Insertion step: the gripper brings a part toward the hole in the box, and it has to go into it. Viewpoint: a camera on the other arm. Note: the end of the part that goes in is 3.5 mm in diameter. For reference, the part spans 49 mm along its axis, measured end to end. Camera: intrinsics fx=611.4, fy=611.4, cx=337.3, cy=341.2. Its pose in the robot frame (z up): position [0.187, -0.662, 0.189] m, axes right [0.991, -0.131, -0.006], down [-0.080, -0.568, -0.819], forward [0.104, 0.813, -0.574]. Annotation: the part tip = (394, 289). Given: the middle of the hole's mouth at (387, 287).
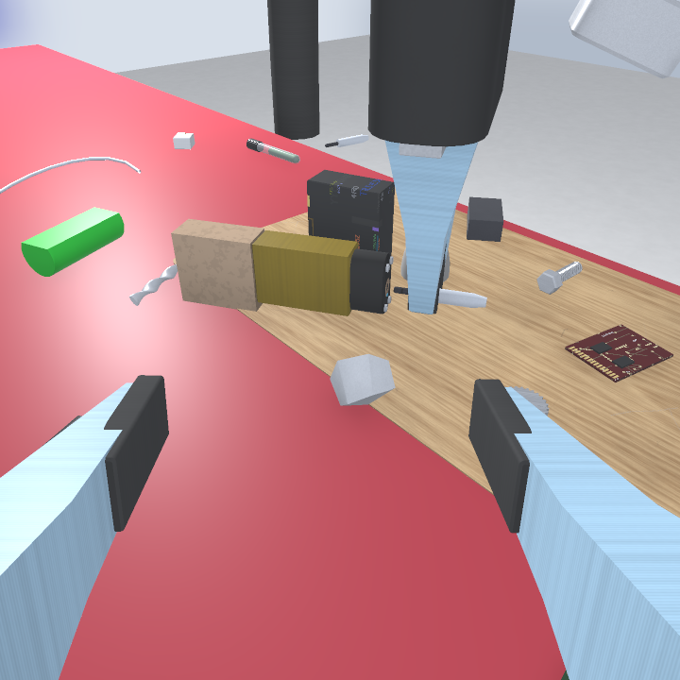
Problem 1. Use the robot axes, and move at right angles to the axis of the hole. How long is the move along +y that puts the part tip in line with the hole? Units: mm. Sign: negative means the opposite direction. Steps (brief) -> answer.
Move toward the bottom of the picture ≈ -0.7 mm, along [-0.21, -0.46, -0.86]
Move to the far side ≈ -0.1 mm, along [0.35, 0.79, -0.51]
y: -0.7 × -0.46 + -0.1 × 0.79 = 0.2 mm
Final answer: +0.2

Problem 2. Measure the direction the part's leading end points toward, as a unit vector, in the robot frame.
[-0.91, 0.42, -0.01]

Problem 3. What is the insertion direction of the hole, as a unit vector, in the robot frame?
[-0.91, 0.41, 0.00]

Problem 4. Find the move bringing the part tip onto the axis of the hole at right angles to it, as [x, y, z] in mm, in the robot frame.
[0.1, 0.3, 0.7]

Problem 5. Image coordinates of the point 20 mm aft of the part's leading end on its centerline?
(430, 294)

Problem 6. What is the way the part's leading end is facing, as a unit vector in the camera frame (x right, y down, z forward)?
[-0.96, -0.16, 0.25]

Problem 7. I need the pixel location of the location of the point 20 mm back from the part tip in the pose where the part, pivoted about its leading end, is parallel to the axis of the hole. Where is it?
(430, 294)

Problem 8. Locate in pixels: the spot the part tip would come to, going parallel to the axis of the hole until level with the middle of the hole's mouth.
(387, 288)

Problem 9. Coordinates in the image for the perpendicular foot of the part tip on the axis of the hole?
(394, 288)
